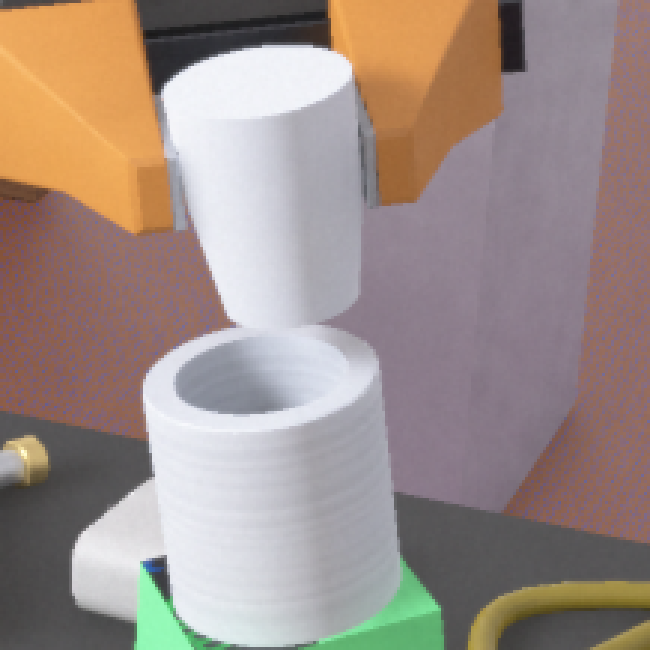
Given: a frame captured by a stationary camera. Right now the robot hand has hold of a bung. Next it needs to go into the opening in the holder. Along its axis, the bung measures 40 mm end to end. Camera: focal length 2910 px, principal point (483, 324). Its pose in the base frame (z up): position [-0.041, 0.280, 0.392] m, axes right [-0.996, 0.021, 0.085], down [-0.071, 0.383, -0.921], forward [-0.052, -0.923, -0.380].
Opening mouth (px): (260, 374)
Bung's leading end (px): (292, 298)
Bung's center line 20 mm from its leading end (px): (275, 191)
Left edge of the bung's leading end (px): (225, 308)
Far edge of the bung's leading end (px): (288, 270)
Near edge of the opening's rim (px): (264, 414)
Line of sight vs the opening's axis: 63°
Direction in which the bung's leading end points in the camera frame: [0.11, 0.89, 0.45]
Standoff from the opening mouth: 12 mm
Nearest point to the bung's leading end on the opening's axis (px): (252, 309)
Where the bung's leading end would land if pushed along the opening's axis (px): (299, 362)

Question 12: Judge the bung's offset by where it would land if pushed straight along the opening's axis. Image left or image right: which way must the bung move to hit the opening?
Image left

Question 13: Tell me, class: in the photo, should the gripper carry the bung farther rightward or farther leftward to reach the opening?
It should carry it farther leftward.

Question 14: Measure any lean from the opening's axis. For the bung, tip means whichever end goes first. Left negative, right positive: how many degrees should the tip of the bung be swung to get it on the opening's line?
-2°

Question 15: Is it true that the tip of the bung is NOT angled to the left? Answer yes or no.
yes

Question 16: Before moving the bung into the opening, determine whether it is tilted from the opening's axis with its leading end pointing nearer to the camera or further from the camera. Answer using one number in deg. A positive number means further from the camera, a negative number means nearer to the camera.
0

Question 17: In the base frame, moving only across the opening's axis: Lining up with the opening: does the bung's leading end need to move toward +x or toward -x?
+x

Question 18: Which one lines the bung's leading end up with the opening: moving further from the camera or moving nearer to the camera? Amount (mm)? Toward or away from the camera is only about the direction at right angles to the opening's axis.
3 mm nearer

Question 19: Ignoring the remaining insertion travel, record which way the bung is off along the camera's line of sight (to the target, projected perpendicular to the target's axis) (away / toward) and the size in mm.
Away, 3 mm

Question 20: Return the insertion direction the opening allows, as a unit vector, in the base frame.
[-0.16, -0.06, -0.98]
